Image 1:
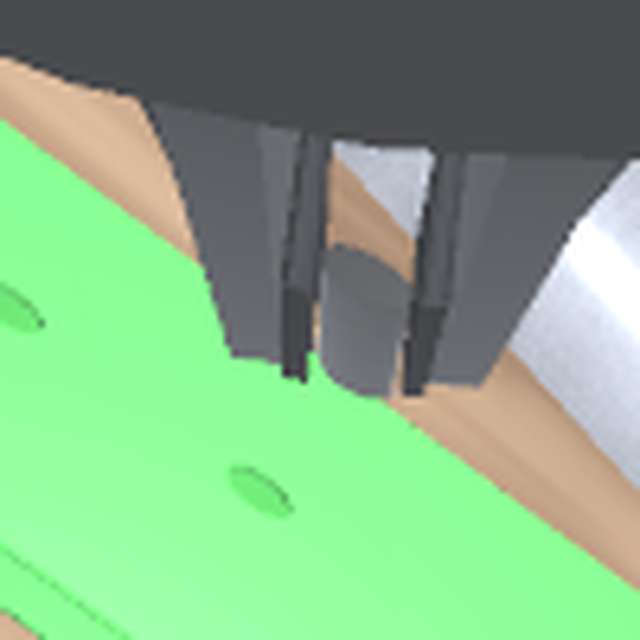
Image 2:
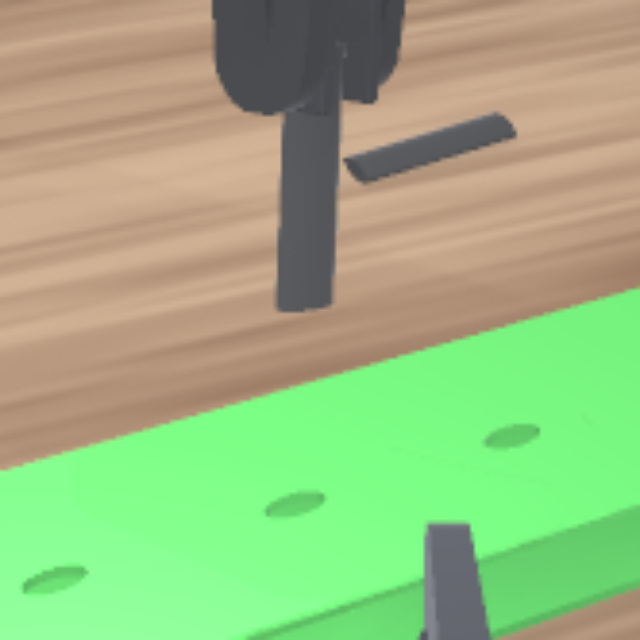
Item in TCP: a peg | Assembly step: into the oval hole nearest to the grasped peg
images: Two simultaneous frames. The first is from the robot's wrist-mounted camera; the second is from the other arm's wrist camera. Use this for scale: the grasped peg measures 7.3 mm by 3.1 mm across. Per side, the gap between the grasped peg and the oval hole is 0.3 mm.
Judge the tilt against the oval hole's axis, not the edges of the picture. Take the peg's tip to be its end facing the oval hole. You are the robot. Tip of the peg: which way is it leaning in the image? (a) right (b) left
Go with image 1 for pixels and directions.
a
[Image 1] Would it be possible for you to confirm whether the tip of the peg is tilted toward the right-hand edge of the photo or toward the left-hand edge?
It is tilted toward the right-hand edge.
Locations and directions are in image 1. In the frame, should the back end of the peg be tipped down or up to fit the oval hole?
up
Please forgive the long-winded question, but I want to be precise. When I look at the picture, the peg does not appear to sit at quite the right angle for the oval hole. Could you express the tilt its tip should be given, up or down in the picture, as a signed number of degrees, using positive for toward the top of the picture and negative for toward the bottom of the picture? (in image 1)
-10.2°
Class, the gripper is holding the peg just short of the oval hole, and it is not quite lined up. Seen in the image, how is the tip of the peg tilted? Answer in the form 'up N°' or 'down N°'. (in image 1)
up 10.2°
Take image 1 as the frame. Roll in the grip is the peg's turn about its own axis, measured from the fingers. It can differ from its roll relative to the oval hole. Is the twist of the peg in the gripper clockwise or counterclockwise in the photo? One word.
clockwise
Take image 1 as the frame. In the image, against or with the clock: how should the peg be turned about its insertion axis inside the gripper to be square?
against the clock
